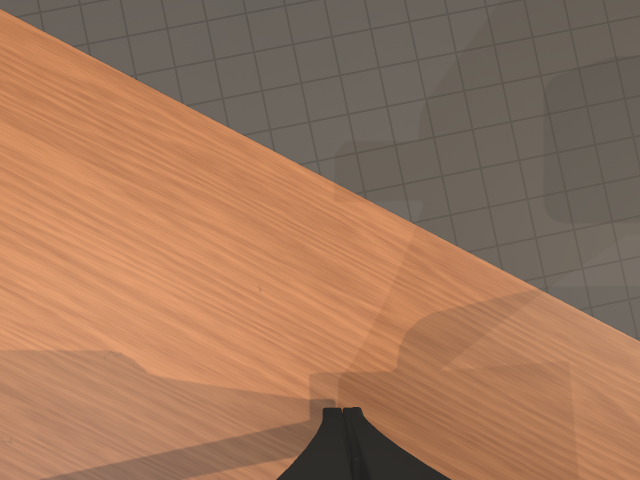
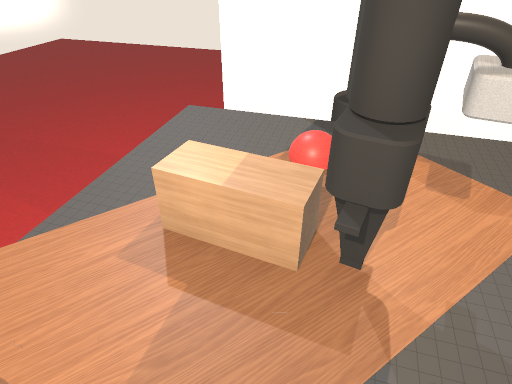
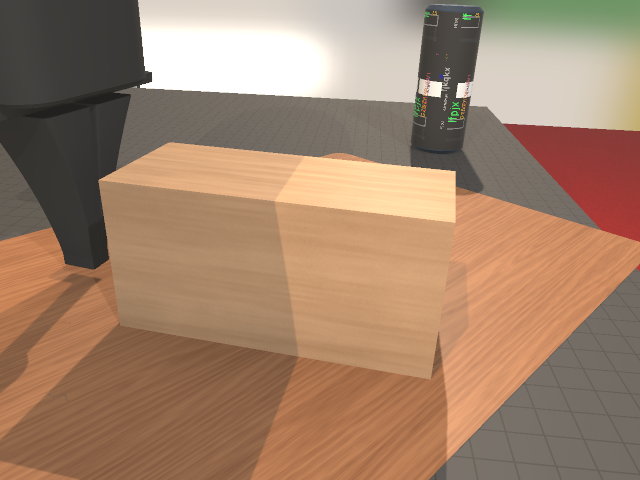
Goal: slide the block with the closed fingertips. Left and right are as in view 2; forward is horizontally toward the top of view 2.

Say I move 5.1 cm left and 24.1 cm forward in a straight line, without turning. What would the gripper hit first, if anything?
The block
